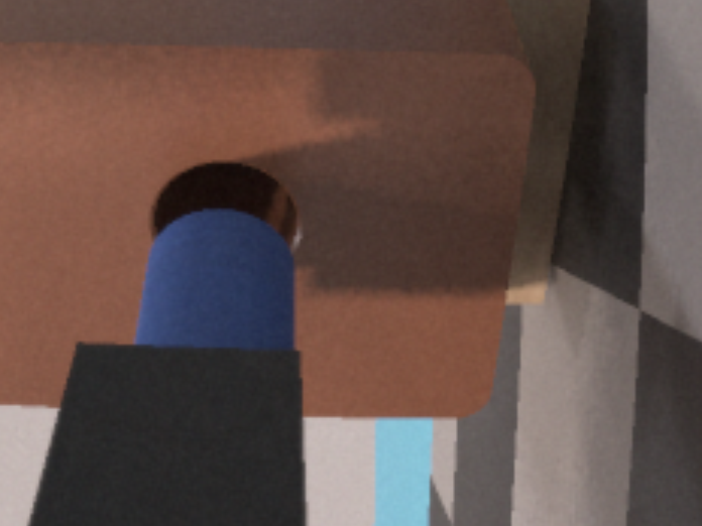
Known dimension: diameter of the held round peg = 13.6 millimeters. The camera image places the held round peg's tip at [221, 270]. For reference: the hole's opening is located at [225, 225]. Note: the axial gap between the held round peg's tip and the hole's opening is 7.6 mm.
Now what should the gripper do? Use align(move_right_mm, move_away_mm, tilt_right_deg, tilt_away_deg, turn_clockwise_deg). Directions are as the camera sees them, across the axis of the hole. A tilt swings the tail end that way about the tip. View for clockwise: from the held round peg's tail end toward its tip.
align(0.1, 0.1, 0, 0, 0)
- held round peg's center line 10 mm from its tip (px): [215, 339]
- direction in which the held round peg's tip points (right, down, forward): [0.01, -0.47, 0.88]
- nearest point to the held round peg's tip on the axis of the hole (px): [221, 271]
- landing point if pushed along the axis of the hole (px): [224, 224]
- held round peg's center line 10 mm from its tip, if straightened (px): [215, 338]
